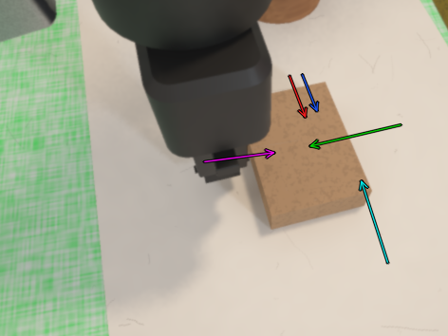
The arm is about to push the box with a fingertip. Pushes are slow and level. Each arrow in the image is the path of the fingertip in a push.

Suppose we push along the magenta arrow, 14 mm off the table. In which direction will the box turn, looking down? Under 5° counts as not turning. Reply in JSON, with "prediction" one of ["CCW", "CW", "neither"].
{"prediction": "neither"}
